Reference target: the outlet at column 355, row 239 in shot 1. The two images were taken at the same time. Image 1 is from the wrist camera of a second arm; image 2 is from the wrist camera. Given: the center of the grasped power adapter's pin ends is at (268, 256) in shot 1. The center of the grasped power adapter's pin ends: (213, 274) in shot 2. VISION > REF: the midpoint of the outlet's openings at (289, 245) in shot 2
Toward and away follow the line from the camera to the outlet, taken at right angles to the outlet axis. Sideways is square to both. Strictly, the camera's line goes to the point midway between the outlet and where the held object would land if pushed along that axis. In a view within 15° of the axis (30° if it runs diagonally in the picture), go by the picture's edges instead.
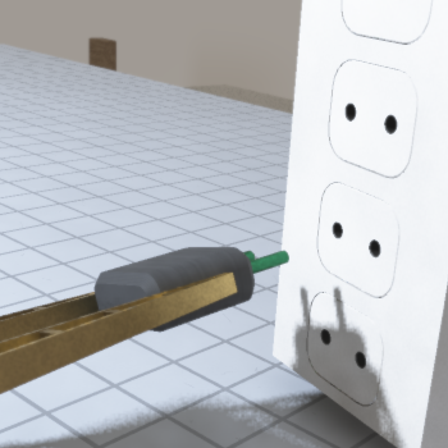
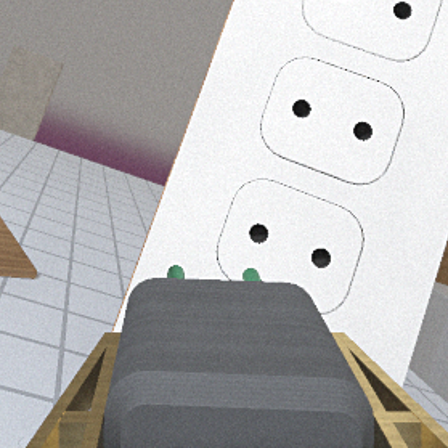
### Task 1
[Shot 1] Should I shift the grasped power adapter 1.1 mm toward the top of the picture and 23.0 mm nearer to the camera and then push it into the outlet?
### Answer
No. Swing the grasped power adapter's back end 7° toward the top of the picture and 2° further from the camera, pivoting on its leading end. Turn it 18° clockwise, as seen from its back end. Then make that move, and slide it straight in.
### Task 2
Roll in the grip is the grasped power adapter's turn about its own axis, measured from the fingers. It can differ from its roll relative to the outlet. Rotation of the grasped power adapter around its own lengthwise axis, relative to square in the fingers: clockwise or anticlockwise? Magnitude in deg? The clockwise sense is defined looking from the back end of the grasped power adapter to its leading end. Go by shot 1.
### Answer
2° clockwise
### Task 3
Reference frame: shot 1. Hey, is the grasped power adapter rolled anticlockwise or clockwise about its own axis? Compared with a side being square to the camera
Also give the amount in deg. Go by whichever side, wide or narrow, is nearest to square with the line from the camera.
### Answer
10° clockwise
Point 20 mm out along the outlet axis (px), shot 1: (305, 246)
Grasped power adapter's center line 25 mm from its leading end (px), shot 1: (205, 276)
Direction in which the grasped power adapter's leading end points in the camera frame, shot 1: [0.74, -0.26, 0.62]
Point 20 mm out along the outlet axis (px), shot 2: (304, 266)
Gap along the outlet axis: 19.0 mm
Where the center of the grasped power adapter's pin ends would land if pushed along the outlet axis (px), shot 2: (211, 253)
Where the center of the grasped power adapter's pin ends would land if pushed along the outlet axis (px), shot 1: (314, 249)
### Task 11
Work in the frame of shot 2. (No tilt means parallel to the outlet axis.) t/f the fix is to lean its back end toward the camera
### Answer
true
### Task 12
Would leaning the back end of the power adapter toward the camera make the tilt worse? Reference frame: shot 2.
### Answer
No
